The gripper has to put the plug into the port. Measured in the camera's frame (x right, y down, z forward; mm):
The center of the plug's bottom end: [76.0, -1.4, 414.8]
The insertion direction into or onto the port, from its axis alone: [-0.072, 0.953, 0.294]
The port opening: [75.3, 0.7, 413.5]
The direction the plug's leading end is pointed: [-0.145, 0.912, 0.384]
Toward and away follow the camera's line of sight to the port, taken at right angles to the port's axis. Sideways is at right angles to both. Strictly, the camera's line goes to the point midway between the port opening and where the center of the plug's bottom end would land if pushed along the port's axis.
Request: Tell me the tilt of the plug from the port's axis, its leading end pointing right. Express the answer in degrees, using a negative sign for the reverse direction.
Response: -5
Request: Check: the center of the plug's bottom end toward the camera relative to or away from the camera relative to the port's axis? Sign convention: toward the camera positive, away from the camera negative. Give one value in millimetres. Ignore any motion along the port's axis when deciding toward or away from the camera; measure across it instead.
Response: -2
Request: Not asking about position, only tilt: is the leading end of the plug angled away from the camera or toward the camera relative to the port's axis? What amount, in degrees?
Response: Away, 5 deg
